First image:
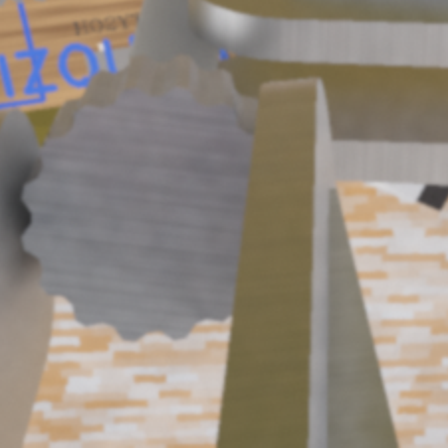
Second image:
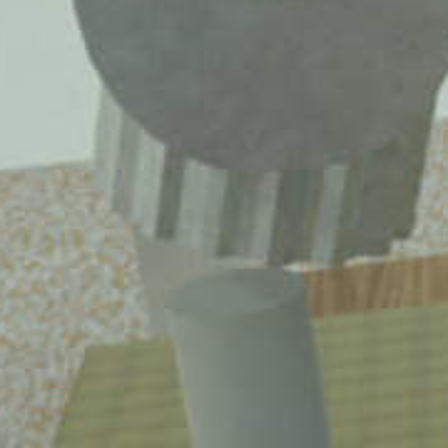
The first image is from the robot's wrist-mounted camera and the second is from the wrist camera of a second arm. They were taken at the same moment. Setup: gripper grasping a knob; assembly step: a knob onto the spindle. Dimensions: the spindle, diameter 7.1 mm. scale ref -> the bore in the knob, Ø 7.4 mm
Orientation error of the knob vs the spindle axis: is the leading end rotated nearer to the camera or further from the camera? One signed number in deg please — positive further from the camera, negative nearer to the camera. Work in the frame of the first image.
18

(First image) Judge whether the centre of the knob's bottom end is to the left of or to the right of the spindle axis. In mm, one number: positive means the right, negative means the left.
1

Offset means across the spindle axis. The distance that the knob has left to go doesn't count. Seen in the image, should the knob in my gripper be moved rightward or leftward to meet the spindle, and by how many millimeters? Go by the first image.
Leftward, 1 mm

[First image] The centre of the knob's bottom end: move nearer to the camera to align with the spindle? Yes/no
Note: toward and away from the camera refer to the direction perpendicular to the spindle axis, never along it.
no
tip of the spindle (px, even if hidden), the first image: (153, 156)
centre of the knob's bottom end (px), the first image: (161, 167)
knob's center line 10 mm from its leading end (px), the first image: (157, 197)
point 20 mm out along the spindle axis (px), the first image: (120, 307)
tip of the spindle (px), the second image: (236, 291)
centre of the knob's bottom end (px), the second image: (255, 198)
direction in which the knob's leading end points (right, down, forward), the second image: [-0.22, 0.89, 0.40]
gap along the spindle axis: 5 mm
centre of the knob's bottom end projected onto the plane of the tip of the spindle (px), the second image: (272, 295)
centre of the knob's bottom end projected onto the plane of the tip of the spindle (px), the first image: (168, 132)

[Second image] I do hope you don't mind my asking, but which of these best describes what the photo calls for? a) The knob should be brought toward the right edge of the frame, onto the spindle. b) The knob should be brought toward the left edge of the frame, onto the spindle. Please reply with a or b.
b

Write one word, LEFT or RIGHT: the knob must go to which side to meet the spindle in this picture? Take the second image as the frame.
LEFT
